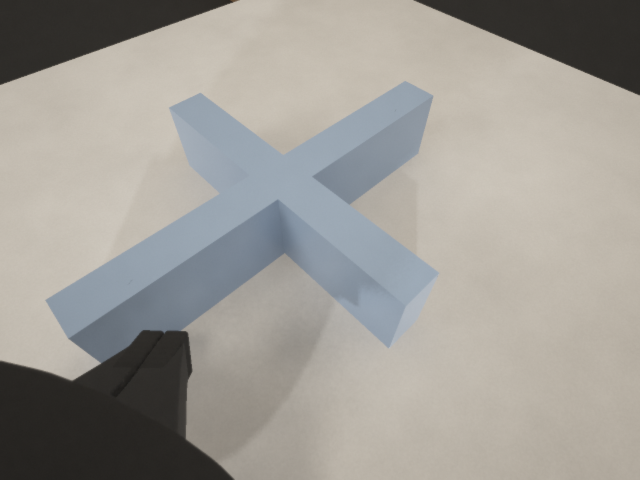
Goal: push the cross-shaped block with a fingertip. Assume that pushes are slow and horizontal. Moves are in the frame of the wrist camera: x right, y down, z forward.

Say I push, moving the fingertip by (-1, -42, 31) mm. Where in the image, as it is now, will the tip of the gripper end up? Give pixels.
(201, 203)

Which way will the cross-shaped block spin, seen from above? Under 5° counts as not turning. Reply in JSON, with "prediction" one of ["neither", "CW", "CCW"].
{"prediction": "CW"}

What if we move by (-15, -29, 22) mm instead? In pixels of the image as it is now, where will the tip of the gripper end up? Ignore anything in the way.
(148, 242)

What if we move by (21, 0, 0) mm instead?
(247, 351)

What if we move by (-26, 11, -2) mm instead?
(63, 397)

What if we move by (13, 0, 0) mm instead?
(218, 351)
